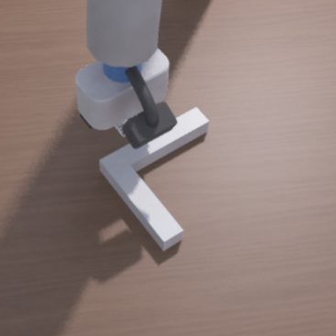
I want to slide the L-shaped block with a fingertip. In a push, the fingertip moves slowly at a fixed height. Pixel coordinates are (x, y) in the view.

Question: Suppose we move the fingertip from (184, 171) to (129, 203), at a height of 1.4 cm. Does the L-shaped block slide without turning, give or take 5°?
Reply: No
